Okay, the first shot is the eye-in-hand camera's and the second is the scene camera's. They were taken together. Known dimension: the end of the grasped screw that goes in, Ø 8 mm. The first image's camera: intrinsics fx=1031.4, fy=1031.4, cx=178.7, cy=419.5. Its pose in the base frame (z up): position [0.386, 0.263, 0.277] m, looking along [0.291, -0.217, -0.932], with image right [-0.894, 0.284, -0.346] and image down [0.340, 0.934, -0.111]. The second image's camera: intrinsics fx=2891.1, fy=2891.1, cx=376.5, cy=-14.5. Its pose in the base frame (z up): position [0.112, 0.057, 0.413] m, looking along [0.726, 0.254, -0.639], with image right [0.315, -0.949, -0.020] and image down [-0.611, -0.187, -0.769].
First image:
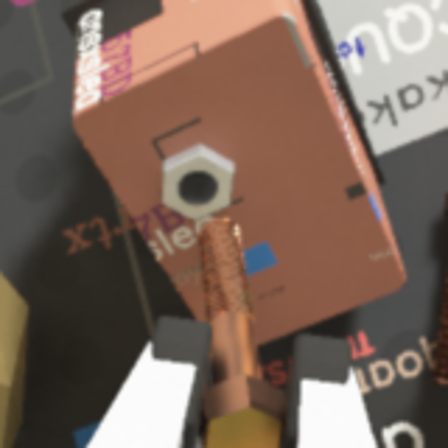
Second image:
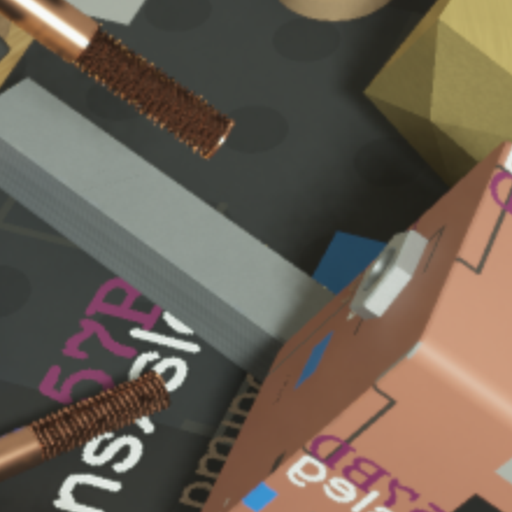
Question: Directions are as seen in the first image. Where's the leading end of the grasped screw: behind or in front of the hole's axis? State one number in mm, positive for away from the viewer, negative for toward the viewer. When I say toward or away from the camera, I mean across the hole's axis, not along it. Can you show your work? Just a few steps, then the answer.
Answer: The first image: leading end at (219, 234), hole at (197, 188)
The second image: leading end at (220, 140), hole at (379, 268)
Let g be the gap along the axis, d the offset away from the first image's camera, and s the offset to the right in the first image
s ≈ 3.2 mm
In the first image it looks 8.7 mm out along the axis: 0.55 g + 0.84 d - 0.01 s = 8.7
In the second image it looks 32.3 mm out along the axis: 0.98 g + 0.18 d - 0.08 s = 32.3
Solving: g = 35.6 mm, d = -12.9 mm
Answer: -12.9
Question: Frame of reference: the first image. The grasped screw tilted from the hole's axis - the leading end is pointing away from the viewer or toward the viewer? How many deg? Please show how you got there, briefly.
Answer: Leading end at (219, 234)
50 mm back along its center line: (243, 431)
If it were straight, that would be at (243, 431)
The difference has a component of 0.0 px toward the viewer
At about 4.56 px/mm, that's 0.0 / 4.56 = 0.0 mm
Its tail end leans asin(0.0 / 50) = 0° that way
Answer: 0°
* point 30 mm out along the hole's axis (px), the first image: (206, 273)
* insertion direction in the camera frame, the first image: [-0.05, -0.72, 0.70]
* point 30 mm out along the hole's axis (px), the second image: (232, 164)
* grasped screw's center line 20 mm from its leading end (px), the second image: (118, 67)
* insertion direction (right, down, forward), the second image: [0.80, 0.58, 0.14]
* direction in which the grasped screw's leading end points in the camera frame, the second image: [0.80, 0.58, 0.14]
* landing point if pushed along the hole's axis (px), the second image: (400, 267)
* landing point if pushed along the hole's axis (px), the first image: (207, 133)
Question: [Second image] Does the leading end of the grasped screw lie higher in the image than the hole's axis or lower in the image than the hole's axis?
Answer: higher
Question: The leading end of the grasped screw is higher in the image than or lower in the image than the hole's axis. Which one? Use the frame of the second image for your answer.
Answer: higher
